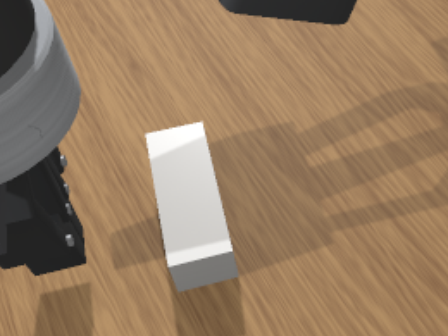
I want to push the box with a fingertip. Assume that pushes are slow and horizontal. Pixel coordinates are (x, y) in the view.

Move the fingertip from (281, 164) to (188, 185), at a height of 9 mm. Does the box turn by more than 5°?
Yes.
